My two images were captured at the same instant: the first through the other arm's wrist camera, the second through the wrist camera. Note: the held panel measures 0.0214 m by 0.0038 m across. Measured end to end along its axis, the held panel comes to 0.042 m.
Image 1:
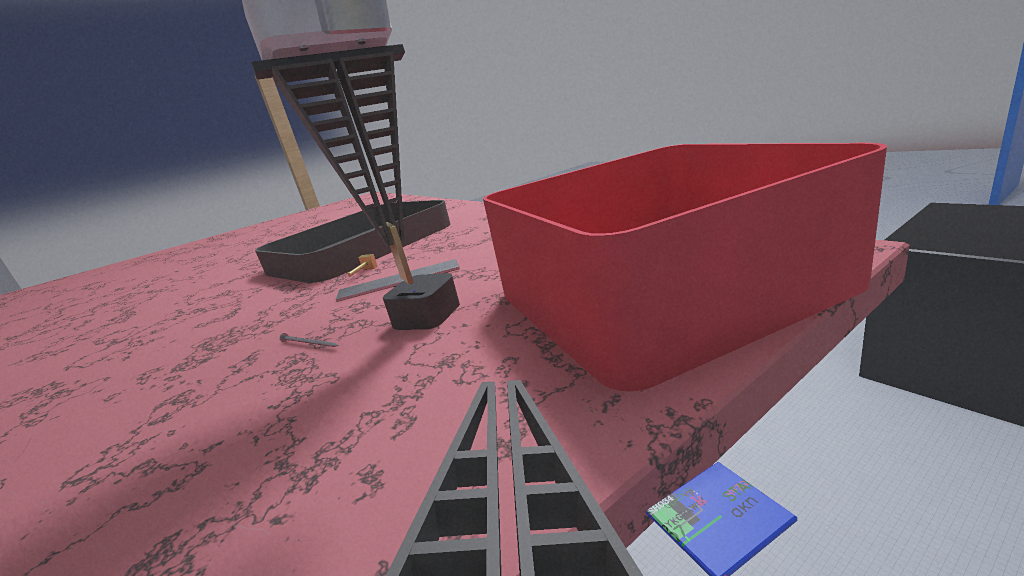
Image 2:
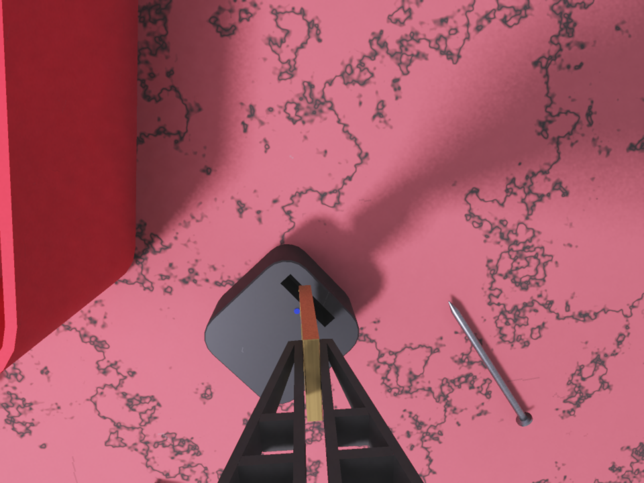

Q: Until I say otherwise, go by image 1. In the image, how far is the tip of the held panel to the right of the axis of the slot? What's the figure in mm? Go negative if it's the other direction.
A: +1
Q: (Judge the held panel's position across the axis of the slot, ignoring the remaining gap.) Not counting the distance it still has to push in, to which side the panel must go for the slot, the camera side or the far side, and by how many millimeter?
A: To the camera side, 2 mm.
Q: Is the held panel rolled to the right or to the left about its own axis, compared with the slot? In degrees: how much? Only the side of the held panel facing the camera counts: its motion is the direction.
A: left, 41°
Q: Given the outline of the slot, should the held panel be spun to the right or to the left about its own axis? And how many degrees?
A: right, 41°
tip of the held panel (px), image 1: [407, 280]
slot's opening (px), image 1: [410, 294]
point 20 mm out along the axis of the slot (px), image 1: [402, 268]
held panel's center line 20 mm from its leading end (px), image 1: [398, 254]
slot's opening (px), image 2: [307, 300]
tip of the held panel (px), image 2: [306, 316]
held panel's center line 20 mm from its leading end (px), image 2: [309, 342]
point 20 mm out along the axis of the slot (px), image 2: [309, 323]
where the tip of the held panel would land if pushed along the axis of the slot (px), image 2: [305, 305]
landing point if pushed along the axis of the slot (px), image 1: [411, 293]
